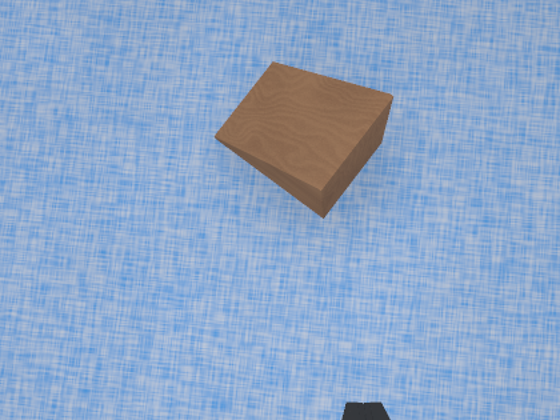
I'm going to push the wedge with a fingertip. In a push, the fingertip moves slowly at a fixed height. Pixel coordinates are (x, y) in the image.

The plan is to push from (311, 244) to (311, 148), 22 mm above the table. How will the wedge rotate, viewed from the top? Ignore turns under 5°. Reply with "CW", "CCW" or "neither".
CCW
